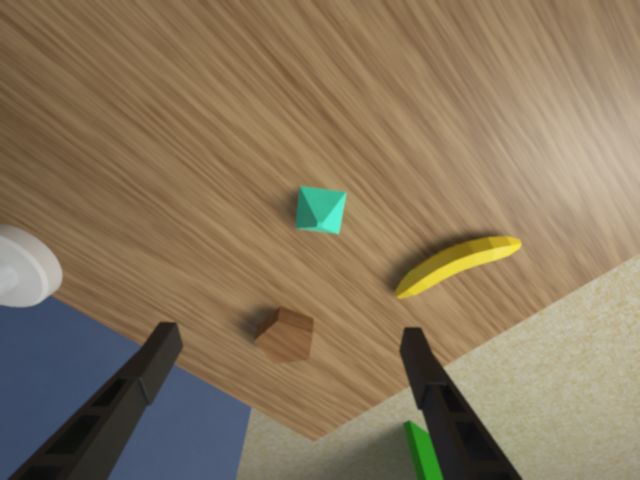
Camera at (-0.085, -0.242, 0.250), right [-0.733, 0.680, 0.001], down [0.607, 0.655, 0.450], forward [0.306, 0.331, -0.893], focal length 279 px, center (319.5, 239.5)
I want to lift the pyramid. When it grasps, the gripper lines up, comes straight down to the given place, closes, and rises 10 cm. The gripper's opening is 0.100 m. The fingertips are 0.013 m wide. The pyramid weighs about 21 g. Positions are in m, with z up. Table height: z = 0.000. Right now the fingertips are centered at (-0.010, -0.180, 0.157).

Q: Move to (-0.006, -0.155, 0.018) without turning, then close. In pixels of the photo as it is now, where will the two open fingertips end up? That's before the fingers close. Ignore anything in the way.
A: (267, 238) and (374, 241)

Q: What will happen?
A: The fingers miss it, and close on air.
